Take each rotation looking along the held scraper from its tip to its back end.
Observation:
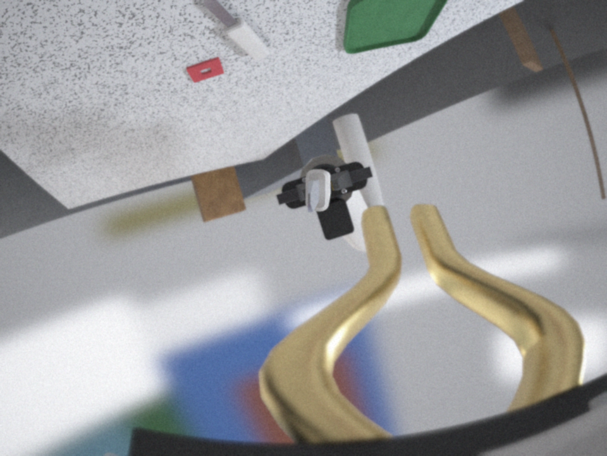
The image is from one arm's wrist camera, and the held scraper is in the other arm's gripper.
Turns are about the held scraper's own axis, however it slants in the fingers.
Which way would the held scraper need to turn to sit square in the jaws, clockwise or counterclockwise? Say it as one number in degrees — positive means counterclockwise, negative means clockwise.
18
